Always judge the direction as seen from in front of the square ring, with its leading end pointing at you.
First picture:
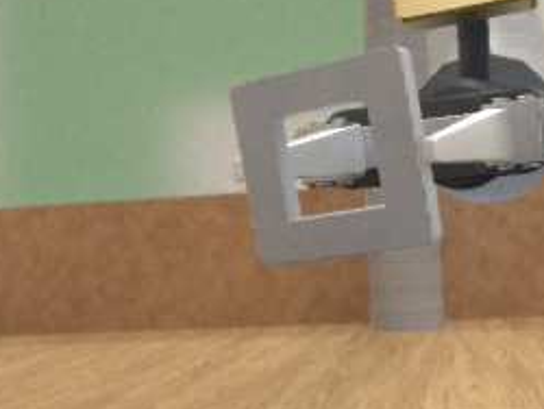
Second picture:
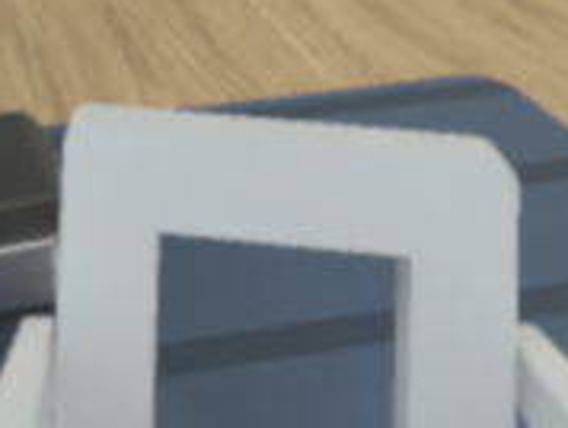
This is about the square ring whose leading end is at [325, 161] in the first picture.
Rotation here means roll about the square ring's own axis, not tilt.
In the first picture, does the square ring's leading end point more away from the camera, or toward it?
toward

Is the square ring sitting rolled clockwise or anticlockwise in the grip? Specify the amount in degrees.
anticlockwise, 4°
